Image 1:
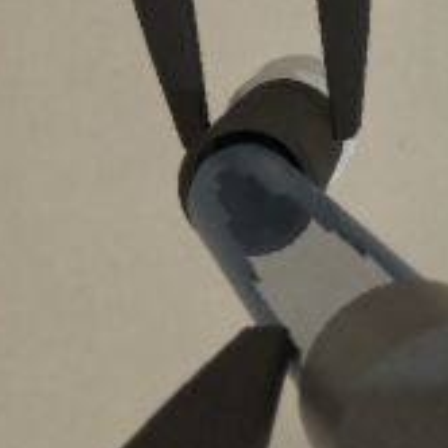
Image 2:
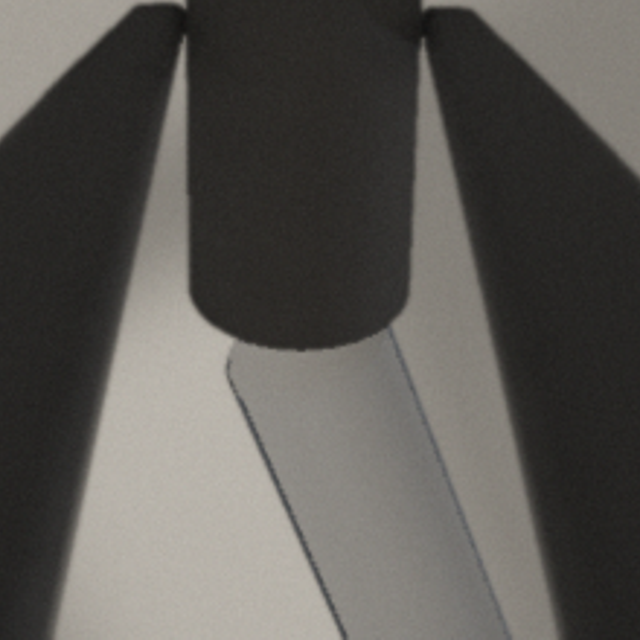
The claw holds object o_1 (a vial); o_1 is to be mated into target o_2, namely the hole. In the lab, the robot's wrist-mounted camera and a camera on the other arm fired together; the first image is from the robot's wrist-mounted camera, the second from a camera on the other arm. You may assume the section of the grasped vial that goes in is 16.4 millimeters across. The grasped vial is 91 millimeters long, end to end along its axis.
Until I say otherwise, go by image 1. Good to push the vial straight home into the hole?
No. Swing the vial's rear end 20 degrees left, pivoting on its tip. Then push it straight in.

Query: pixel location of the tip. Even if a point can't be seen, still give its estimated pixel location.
(244,199)

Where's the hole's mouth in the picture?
(247,188)

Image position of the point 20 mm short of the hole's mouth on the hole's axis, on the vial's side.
(223,222)

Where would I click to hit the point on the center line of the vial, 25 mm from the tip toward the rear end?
(280,241)

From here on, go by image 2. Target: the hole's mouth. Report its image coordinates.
(299,282)

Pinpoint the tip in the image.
(302,334)

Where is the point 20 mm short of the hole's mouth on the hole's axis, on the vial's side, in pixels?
(296,458)

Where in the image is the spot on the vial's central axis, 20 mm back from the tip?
(368,492)

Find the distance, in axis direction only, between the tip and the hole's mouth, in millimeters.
6.0

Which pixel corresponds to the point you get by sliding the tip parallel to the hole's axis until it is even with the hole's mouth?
(303,280)

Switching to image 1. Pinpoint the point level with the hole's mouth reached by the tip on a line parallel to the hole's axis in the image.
(250,190)

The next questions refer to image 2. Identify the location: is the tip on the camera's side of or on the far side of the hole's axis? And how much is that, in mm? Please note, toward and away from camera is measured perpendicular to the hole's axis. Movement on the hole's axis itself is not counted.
0.3 mm to the far side
